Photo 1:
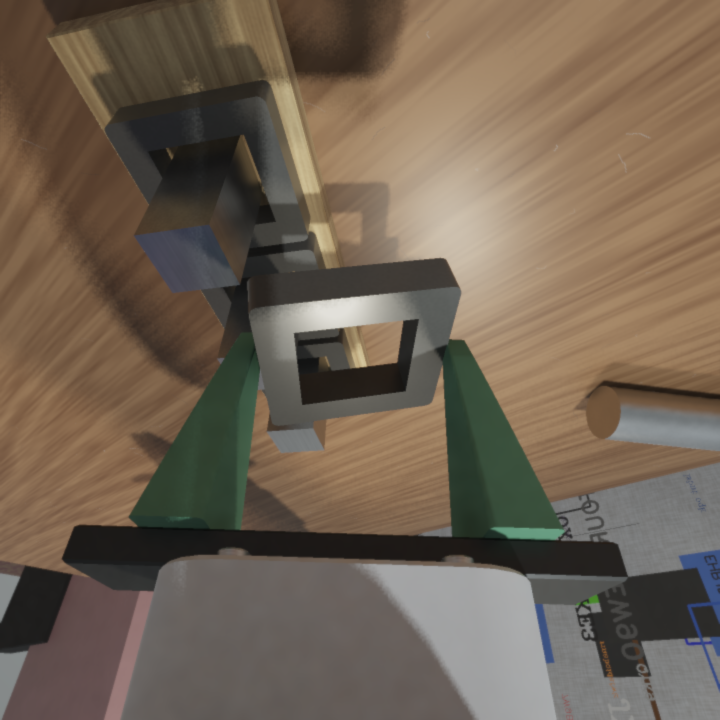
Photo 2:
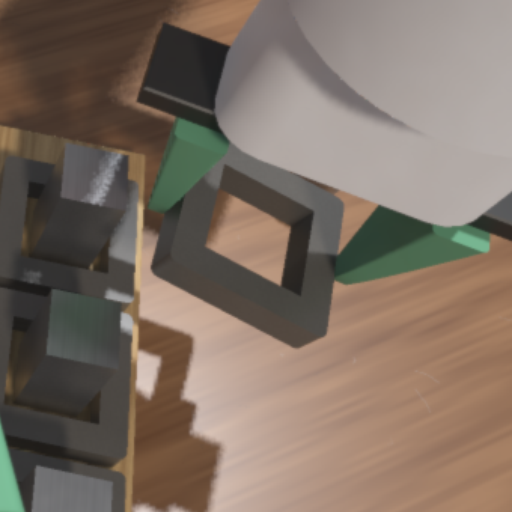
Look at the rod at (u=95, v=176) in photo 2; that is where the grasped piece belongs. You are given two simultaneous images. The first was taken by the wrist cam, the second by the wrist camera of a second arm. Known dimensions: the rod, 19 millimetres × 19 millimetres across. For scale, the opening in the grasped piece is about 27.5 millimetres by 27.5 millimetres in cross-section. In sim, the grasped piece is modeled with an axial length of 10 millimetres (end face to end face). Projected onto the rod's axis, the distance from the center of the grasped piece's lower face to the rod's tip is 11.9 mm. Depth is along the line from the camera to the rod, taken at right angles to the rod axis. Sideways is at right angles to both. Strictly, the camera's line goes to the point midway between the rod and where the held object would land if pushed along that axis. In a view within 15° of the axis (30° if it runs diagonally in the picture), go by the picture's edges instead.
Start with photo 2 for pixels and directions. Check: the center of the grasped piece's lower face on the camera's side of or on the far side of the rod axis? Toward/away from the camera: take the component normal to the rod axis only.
Camera's side
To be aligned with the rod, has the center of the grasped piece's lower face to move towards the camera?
No
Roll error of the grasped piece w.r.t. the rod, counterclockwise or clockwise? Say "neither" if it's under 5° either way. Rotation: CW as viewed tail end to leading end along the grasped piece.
Clockwise
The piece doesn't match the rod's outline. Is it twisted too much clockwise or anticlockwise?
clockwise
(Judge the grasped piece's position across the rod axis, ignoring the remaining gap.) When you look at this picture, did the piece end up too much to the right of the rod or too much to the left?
right
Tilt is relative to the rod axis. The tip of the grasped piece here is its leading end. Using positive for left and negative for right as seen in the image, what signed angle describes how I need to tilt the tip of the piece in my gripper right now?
-10°
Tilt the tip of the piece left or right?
Right
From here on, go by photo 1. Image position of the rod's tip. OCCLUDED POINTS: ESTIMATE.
[189, 261]
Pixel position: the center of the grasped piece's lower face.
[349, 334]
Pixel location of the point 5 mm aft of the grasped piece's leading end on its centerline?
[352, 349]
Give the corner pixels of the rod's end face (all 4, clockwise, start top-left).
[133, 235], [209, 224], [239, 284], [172, 293]
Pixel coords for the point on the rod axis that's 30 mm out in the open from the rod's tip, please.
[154, 357]
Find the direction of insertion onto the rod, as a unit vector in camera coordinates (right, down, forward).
[0.03, -0.79, 0.61]
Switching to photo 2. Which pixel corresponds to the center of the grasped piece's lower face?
[238, 243]
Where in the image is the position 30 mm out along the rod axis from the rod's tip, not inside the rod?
[127, 118]
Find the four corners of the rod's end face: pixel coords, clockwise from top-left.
[65, 142], [129, 155], [126, 210], [60, 197]
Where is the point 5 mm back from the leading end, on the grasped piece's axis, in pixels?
[250, 235]
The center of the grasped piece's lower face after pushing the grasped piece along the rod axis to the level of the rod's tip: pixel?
[221, 262]
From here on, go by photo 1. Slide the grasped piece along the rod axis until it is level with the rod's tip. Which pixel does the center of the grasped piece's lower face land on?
[350, 301]
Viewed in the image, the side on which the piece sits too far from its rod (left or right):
Right
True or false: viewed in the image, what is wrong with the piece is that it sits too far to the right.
True
